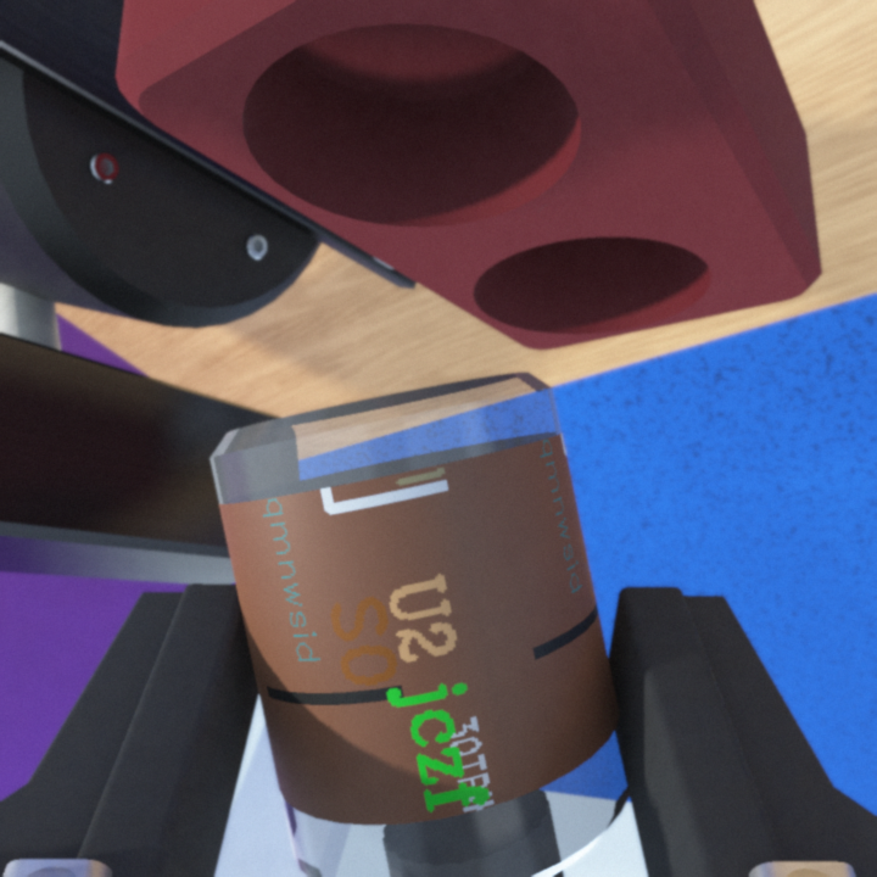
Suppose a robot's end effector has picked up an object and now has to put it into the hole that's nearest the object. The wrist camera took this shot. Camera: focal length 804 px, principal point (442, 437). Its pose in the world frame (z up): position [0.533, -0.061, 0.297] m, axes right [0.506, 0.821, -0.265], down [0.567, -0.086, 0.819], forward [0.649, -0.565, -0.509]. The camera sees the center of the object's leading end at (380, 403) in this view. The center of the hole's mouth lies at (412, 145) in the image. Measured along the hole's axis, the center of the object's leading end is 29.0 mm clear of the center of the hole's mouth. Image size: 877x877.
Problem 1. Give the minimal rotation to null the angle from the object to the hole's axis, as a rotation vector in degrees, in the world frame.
[2, -19, 0]
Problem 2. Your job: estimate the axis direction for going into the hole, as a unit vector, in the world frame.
[-0.40, -0.04, -0.92]
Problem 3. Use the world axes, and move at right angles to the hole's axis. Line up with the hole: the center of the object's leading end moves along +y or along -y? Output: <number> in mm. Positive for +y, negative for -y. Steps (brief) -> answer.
Move right ≈ 2.8 mm, along [0.56, 0.78, -0.28]
Move to the far side ≈ -0.7 mm, along [0.73, -0.62, -0.28]
y: 2.8 × 0.78 + -0.7 × -0.62 = 2.6 mm
Answer: 2.6
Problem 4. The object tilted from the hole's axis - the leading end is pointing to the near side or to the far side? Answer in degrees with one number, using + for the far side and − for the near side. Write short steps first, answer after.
If it were straight, the object would be seen about 74° from end-on
It's seen about 88° from end-on
Its back end leans 88 - 74 = 14° to the far side, so its leading end points to the near side
Answer: -14
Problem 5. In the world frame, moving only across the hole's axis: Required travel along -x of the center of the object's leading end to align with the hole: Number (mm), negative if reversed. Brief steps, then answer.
Move right ≈ 2.8 mm, along [0.56, 0.78, -0.28]
Move to the far side ≈ -0.7 mm, along [0.73, -0.62, -0.28]
x: 2.8 × 0.56 + -0.7 × 0.73 = 1.1 mm
Answer: -1.1
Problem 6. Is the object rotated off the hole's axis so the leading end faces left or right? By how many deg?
left, 13 degrees
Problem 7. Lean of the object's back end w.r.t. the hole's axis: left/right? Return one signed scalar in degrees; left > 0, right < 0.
-13
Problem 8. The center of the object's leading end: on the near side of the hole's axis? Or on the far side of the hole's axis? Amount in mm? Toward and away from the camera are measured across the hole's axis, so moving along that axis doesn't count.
far side, 0.7 mm
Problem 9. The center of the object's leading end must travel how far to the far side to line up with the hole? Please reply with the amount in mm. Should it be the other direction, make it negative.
-0.7
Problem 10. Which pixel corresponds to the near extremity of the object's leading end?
(387, 394)
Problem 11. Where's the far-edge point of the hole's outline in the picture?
(409, 226)
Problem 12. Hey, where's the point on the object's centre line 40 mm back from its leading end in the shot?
(459, 789)
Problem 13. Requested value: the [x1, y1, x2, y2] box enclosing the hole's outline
[243, 24, 580, 226]
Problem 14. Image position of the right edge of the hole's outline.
(576, 152)
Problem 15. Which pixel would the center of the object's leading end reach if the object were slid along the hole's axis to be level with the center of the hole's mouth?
(386, 148)
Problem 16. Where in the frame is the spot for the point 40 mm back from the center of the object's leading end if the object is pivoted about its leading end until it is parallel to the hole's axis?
(369, 835)
